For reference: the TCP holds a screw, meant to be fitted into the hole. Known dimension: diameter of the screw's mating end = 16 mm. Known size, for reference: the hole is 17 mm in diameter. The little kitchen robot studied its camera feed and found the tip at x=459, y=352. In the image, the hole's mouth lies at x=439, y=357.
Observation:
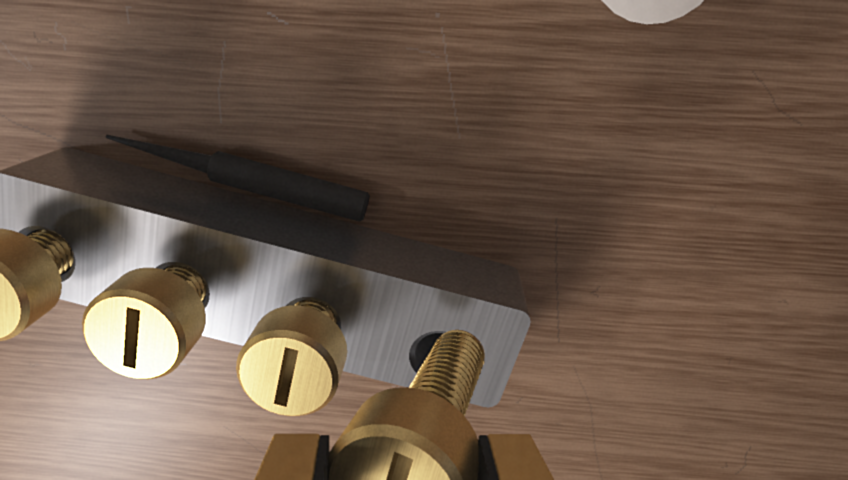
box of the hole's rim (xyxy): [414, 336, 463, 377]
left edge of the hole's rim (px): x=414, y=356
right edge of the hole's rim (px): x=463, y=358
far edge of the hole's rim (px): x=438, y=377
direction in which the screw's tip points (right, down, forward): [0.27, -0.27, 0.92]
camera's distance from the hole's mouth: 19.9 cm
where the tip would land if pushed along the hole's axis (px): x=459, y=319
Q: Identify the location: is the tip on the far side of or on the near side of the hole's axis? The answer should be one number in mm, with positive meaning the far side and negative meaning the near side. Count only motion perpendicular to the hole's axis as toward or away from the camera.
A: -15
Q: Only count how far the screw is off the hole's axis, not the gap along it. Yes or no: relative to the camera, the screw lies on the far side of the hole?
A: No
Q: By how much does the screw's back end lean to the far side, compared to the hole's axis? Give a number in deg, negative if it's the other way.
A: -6
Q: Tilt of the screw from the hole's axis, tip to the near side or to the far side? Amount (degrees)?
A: far side, 6°
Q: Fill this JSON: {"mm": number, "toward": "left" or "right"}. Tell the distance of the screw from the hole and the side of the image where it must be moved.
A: {"mm": 7, "toward": "left"}
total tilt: 14°
